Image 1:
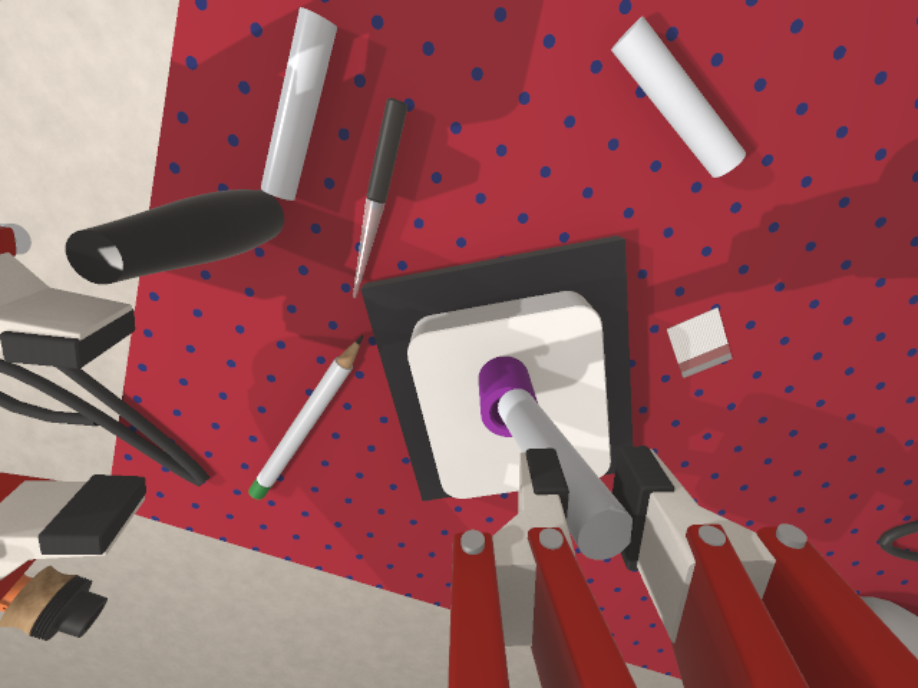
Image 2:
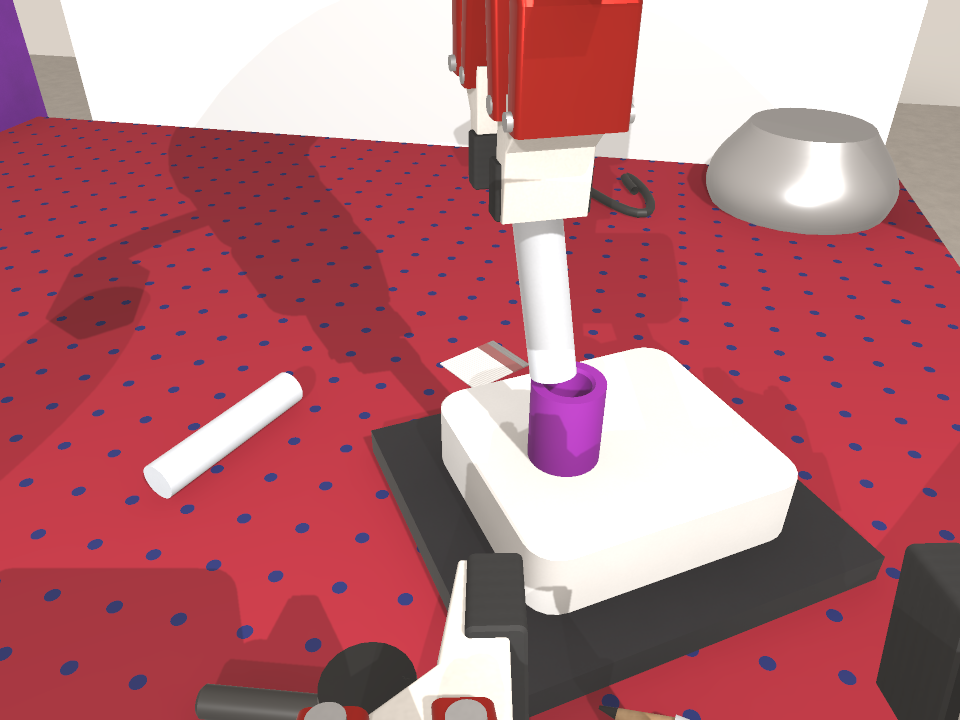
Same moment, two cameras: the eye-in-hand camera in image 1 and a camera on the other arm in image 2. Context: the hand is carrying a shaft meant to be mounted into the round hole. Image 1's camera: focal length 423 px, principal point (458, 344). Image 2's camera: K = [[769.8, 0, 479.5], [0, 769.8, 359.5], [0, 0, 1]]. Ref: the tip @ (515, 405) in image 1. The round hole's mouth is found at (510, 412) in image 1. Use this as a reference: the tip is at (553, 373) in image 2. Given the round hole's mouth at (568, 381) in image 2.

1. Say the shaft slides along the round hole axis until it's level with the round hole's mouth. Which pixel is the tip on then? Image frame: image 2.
(552, 379)
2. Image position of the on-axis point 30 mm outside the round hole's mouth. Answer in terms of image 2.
(575, 297)
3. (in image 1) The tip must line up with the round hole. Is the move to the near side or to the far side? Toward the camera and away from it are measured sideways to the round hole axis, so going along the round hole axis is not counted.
Far side
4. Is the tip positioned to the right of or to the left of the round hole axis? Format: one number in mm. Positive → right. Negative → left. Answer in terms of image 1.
2.8
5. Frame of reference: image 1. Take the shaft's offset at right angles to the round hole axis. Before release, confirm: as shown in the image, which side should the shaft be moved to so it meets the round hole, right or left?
Left
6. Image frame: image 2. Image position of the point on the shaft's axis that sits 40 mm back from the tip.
(540, 250)
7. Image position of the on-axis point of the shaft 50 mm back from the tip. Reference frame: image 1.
(568, 481)
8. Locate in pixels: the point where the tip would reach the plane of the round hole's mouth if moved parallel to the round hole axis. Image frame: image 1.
(515, 402)
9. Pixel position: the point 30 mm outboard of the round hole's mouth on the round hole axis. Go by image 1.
(519, 460)
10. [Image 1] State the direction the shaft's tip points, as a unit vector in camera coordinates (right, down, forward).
[-0.18, -0.29, 0.94]
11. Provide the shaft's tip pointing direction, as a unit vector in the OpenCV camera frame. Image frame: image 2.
[0.13, 0.91, 0.40]
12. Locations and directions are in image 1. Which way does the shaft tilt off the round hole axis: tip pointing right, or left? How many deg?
Left, 12 deg
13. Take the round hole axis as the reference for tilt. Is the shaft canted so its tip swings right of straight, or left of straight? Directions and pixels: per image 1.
Left
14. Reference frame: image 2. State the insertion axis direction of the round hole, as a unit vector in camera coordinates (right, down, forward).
[0.00, 0.84, 0.55]
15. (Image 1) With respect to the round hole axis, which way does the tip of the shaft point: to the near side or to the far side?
Far side
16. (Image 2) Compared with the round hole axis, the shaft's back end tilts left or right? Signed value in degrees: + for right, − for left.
-9
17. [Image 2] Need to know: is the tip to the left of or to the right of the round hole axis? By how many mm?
Left, 5.1 mm
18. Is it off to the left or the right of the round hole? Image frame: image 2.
left
